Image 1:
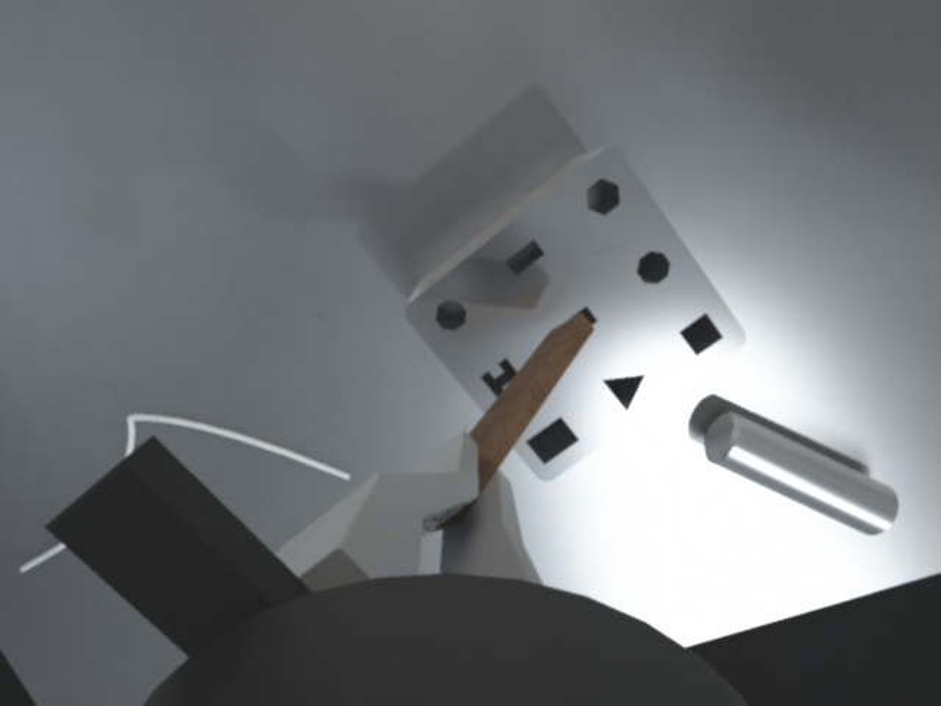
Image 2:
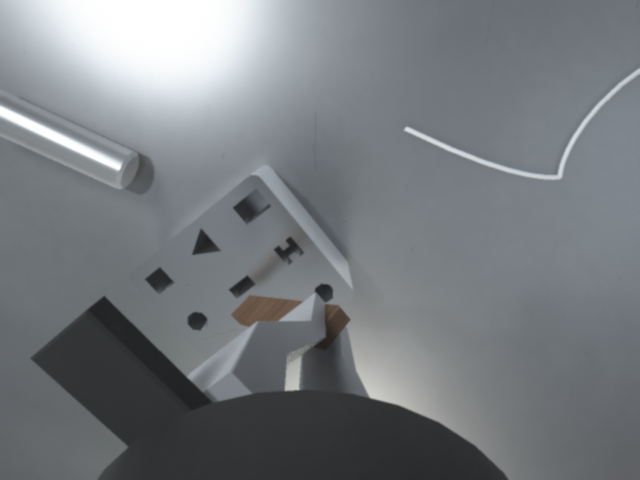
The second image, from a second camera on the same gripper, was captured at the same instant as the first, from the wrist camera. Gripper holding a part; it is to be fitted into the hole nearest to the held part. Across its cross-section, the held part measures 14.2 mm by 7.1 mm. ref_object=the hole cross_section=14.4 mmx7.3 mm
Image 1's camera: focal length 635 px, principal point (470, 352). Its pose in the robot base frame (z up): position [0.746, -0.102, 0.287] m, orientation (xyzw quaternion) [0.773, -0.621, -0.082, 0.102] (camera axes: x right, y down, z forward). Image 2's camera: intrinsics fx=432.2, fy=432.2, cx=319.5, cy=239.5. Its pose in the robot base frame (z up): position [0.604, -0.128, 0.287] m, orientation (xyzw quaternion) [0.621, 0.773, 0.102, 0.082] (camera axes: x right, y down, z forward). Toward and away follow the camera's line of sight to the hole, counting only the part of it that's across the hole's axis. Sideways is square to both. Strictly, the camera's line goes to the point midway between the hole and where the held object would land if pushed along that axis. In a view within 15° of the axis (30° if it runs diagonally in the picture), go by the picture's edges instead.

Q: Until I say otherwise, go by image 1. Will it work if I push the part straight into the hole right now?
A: No. Swing the part's back end 28° right and 17° up in the image, pivoting on its tip. Move the part 4.9 mm right and 3.9 mm down in the image. Then guide it straight in.
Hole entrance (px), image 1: (576, 325)
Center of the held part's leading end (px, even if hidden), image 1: (573, 328)
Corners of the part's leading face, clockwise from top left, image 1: (554, 329), (582, 313), (592, 327), (564, 342)
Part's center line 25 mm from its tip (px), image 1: (544, 366)
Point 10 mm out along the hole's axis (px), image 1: (581, 331)
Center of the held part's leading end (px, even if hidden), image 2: (244, 309)
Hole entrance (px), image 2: (242, 287)
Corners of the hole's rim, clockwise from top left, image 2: (228, 289), (247, 275), (255, 284), (236, 298)
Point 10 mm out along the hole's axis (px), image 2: (239, 293)
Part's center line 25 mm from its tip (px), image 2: (261, 312)
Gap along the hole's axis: 22.6 mm
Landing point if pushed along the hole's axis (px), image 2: (251, 293)
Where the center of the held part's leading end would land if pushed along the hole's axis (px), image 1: (563, 315)
